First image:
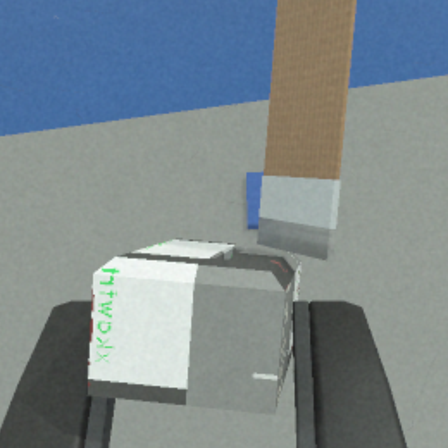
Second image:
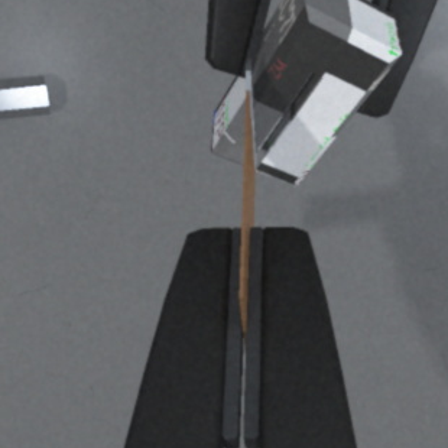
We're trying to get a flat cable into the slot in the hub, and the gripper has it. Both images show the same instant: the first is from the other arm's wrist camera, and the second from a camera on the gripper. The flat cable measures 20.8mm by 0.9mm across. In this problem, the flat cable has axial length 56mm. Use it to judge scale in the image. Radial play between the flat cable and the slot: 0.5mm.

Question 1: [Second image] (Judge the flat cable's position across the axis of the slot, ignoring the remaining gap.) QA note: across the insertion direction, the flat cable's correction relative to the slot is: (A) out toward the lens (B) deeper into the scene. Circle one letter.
B
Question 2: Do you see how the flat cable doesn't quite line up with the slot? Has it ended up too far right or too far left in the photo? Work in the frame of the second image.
It's ended up too far left.
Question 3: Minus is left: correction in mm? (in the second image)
8 mm
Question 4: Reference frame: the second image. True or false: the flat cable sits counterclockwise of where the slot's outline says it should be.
True.
